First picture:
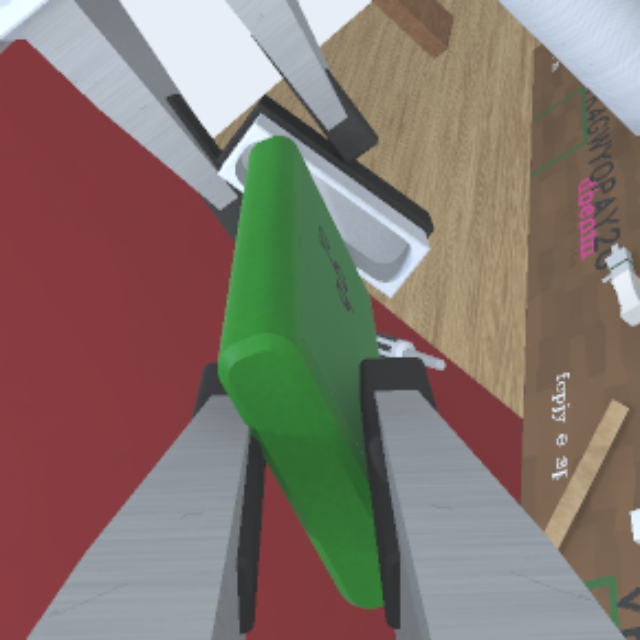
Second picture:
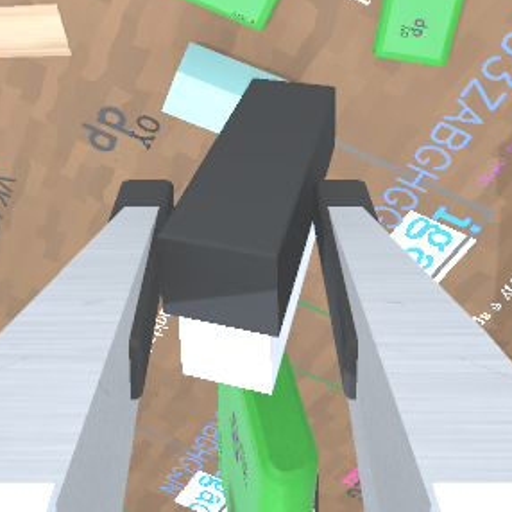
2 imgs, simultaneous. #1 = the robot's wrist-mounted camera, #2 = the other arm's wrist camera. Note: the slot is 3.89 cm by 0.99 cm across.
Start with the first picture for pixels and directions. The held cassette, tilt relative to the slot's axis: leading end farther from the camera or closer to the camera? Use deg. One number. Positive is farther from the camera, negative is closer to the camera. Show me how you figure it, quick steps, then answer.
If it were straight, the held cassette would be seen about 18° from end-on
It's seen about 26° from end-on
Its tail end leans 26 - 18 = 8° farther from the camera, so its leading end points closer to the camera
=> -8
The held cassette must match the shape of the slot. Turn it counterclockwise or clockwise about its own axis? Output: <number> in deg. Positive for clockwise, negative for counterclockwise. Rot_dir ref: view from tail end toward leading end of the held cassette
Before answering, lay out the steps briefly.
Across its leading end, its midline runs from (295, 235) to (327, 222)
Matched to the slot, that would run from (300, 242) to (321, 215)
So it's rolled about 30° clockwise
=> -30
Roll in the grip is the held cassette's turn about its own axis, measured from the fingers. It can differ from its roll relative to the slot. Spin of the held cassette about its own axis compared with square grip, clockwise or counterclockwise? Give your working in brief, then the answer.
Across its leading end, its midline runs from (295, 235) to (327, 222)
Square in the fingers, that would run from (293, 229) to (329, 228)
So it's rolled about 23° counterclockwise
=> counterclockwise
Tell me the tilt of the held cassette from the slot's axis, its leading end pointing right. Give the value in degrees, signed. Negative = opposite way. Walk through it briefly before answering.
Leading end at (311, 229)
50 mm back along its center line: (318, 421)
If it were straight, that would be at (296, 366)
The difference has a component of 26.6 px right
At about 8.68 px/mm, that's 26.6 / 8.68 = 3.1 mm
Its tail end leans asin(3.1 / 50) = 4° that way, so its leading end points left
=> -4
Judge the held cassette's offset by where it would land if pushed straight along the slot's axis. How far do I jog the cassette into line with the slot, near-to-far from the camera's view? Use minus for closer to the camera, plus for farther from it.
+1.1 mm
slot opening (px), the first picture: (324, 212)
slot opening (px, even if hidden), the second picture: (265, 276)
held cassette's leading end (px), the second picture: (262, 355)
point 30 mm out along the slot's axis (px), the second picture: (269, 415)
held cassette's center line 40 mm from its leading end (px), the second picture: (256, 492)
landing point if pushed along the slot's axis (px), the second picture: (260, 286)
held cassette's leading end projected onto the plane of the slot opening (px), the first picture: (313, 206)
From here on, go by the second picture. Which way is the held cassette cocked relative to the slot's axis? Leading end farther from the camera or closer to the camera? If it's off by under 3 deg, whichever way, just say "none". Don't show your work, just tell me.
closer
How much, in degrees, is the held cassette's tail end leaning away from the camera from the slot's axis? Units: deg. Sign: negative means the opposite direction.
+8
